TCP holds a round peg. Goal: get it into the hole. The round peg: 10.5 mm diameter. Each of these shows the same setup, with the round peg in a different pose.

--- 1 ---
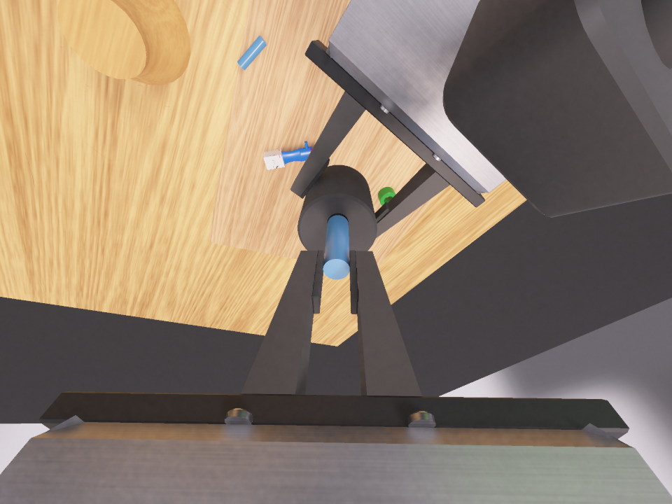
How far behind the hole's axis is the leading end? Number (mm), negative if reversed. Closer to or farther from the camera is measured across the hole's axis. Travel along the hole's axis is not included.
0.0
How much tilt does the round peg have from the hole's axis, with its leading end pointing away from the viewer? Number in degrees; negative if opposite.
0
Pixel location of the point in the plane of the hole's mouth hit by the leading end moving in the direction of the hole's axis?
[337, 222]
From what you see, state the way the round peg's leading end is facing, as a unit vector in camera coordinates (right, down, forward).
[0.02, -0.57, 0.82]

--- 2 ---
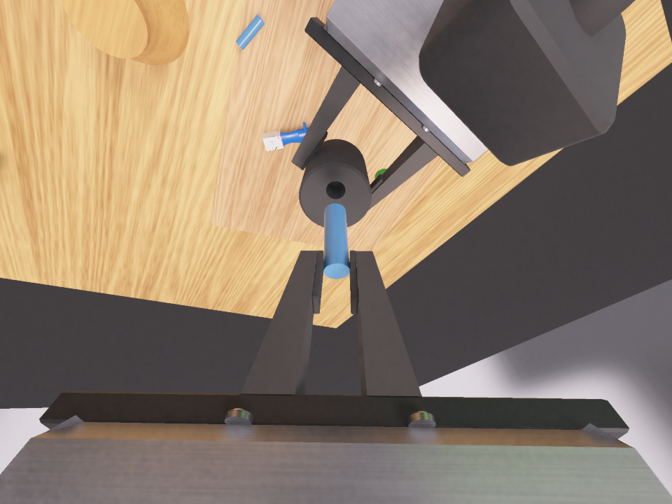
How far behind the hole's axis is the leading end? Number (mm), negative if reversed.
0.0
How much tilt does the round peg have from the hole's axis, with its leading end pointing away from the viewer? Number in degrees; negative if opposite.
-11
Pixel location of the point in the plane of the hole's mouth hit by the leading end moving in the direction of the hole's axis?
[335, 190]
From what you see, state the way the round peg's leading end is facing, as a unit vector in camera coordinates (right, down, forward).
[-0.03, -0.76, 0.65]

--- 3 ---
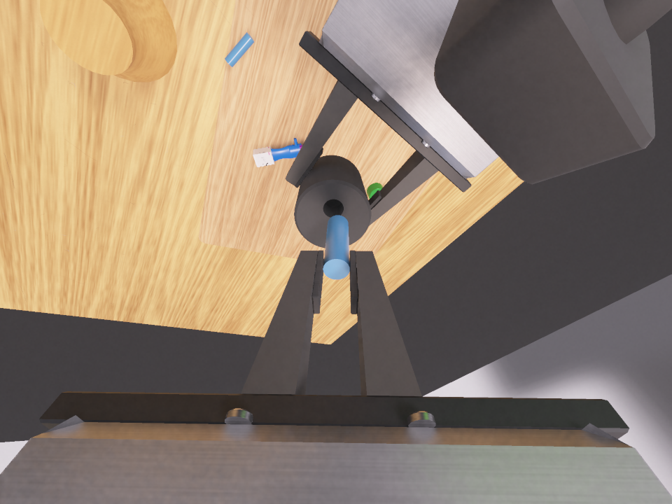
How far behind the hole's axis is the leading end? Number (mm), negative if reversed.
+3.8
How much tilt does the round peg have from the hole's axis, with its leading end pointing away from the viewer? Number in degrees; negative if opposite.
0
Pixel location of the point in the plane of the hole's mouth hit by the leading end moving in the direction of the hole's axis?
[337, 215]
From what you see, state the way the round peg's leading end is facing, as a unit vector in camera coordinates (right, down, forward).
[0.02, -0.57, 0.82]

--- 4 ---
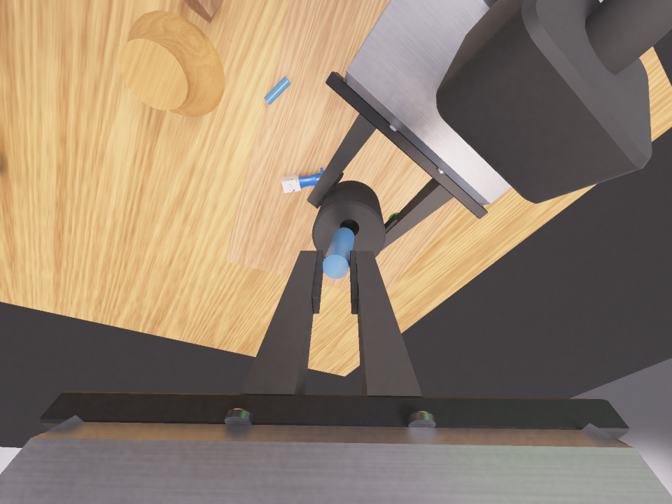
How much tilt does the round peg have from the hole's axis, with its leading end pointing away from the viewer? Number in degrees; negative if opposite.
+6
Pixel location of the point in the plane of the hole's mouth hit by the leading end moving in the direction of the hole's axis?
[345, 228]
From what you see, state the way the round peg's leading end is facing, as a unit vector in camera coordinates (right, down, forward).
[0.12, -0.37, 0.92]

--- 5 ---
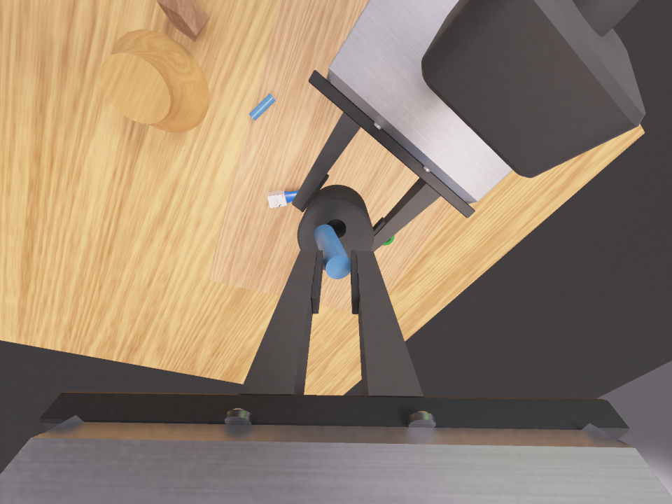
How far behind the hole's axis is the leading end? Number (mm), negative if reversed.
+1.4
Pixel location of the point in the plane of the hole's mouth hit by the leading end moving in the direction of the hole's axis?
[325, 230]
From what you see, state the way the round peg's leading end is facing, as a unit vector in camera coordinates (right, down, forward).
[-0.20, -0.42, 0.89]

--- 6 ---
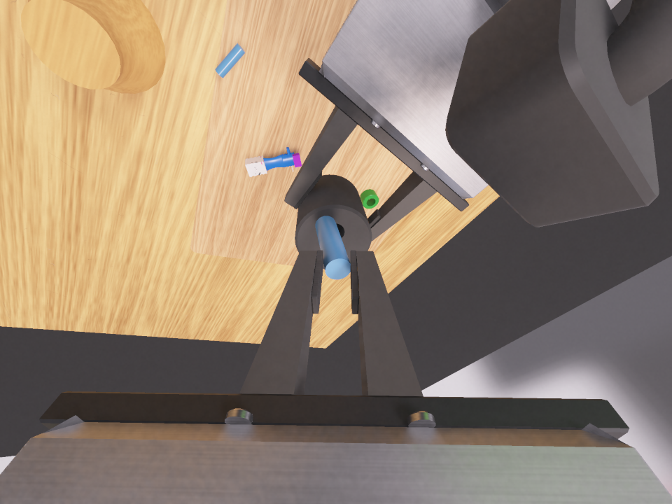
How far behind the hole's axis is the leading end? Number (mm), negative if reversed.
-6.6
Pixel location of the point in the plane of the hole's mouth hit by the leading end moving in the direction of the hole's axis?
[325, 222]
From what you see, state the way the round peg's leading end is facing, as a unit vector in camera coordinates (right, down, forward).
[-0.18, -0.56, 0.81]

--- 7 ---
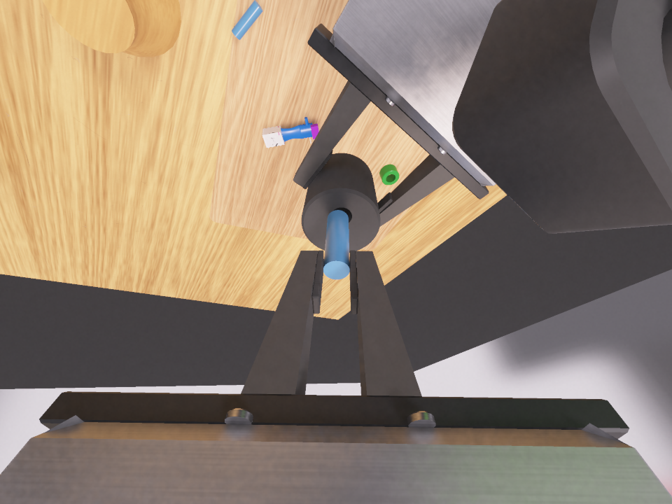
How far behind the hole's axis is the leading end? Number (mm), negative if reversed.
-1.2
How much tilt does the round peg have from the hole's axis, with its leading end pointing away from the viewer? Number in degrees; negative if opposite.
0
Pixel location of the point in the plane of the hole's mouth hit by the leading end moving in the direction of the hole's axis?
[338, 214]
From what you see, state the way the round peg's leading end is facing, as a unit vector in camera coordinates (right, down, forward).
[0.02, -0.65, 0.76]

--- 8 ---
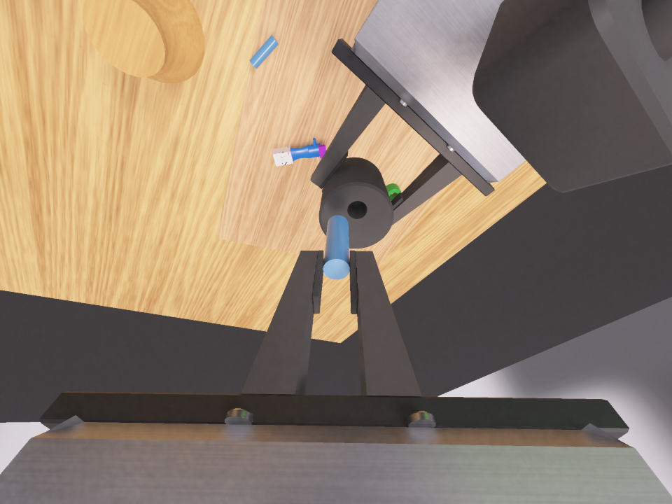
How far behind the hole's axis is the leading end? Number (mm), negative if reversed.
+0.7
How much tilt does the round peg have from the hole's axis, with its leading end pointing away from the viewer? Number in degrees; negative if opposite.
0
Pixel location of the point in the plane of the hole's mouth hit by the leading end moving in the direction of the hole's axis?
[338, 212]
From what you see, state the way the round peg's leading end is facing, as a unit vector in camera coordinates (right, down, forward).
[0.02, -0.57, 0.82]
